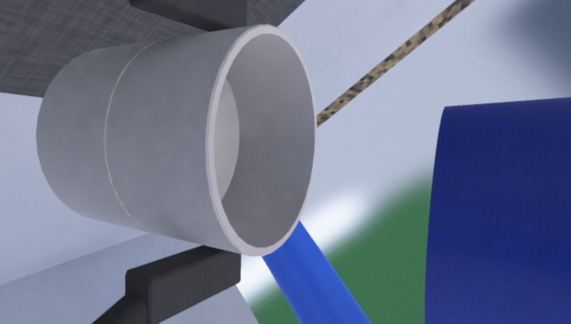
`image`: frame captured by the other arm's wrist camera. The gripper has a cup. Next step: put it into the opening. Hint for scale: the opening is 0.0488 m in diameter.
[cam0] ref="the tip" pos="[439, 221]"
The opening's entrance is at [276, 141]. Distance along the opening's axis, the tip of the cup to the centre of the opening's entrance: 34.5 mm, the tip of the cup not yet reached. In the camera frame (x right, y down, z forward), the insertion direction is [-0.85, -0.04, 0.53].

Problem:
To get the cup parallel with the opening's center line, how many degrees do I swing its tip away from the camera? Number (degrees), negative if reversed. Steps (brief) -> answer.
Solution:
Tip at [439, 221]
10 mm back along its center line: [507, 231]
If it were straight, that would be at [507, 230]
The difference has a component of 0.0 px away from the camera
At about 0.76 px/mm, that's 0.0 / 0.76 = 0.0 mm
Its rear end leans asin(0.0 / 10) = 0° that way
Final answer: 0
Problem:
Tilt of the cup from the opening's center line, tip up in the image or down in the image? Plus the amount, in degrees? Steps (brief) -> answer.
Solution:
Tip at [439, 221]
10 mm back along its center line: [507, 231]
If it were straight, that would be at [507, 230]
The difference has a component of 1.1 px down in the image
At about 6.13 px/mm, that's 1.1 / 6.13 = 0.2 mm
Its rear end leans asin(0.2 / 10) = 1° that way, so its tip points up in the image
Final answer: 1° up
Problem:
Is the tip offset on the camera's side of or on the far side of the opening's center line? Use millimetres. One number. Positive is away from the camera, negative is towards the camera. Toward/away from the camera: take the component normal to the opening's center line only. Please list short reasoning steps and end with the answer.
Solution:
Tip at [439, 221], opening at [276, 141]
Gap along the axis ≈ 34.5 mm
Pushed straight in, it lands at [269, 198]
Its miss has a component of 2.5 px towards the camera
Scale that way ≈ 1.99 px/mm
Offset = 2.5 / 1.99 = 1.3 mm
Final answer: -1.3
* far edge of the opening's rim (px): [314, 149]
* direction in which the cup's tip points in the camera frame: [-0.85, -0.05, 0.52]
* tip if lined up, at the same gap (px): [443, 147]
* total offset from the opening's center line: 13.4 mm
